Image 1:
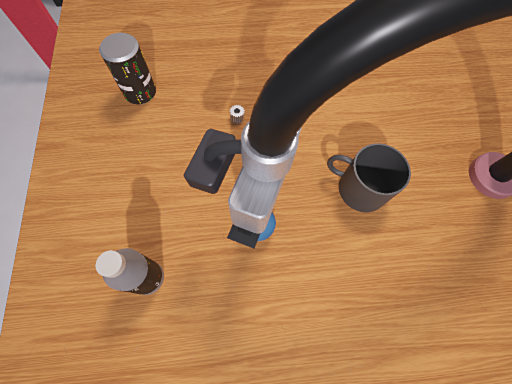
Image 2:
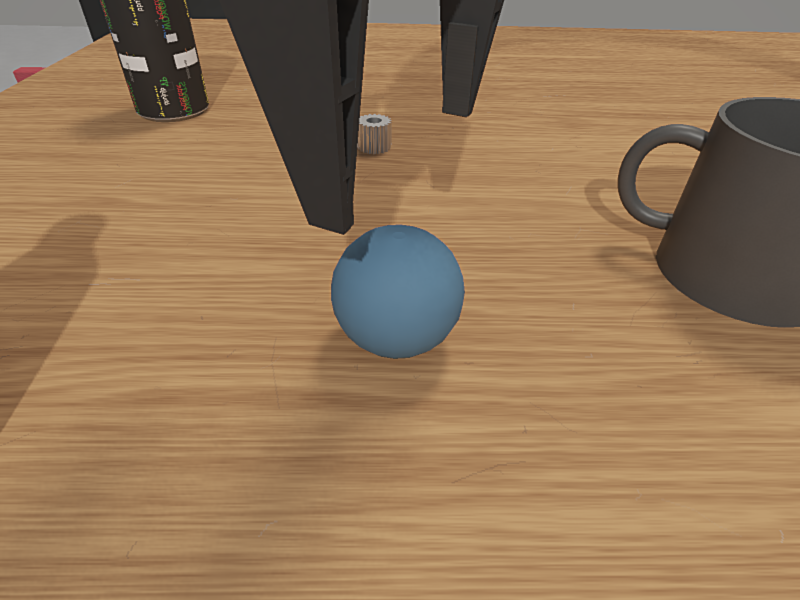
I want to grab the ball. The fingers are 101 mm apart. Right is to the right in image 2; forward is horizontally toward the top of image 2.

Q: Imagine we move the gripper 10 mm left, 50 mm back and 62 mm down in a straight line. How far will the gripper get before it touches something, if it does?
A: About 55 mm
